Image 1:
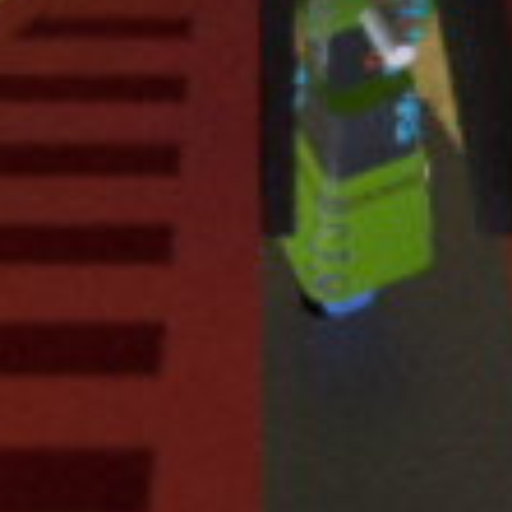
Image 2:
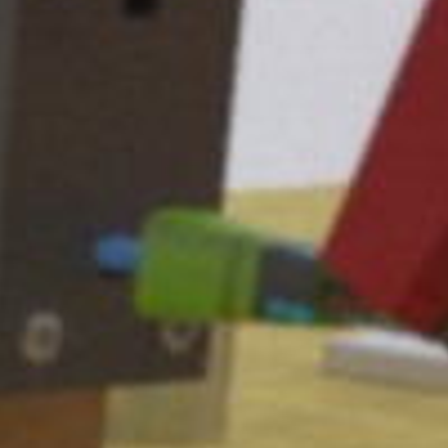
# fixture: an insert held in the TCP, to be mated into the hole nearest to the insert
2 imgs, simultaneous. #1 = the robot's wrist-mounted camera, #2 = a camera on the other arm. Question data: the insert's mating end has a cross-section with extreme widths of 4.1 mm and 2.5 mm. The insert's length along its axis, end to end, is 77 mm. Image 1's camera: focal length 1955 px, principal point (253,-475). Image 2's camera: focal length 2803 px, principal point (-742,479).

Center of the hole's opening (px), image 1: (329,293)
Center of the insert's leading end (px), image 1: (347,295)
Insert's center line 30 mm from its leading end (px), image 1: (360,26)
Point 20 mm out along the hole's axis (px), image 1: (336,122)
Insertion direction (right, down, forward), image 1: [0.00, 0.81, 0.59]
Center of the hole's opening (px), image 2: (117,261)
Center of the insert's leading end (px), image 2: (110,252)
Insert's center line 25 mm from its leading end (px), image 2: (332,291)
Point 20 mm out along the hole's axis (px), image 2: (291,292)
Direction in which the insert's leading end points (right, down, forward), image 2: [-0.49, -0.20, 0.85]
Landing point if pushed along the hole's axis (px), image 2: (109,252)
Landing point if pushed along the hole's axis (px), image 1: (347,297)

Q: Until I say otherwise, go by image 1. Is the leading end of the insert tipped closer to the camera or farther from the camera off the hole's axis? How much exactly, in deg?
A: 0°

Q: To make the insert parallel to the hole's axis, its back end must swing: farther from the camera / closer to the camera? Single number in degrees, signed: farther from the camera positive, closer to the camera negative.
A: 0

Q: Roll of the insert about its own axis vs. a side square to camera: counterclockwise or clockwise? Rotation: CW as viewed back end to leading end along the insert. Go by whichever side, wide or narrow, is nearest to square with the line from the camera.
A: Counterclockwise

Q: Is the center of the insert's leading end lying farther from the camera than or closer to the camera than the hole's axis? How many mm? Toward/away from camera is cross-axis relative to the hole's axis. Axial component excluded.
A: Closer, 0.2 mm
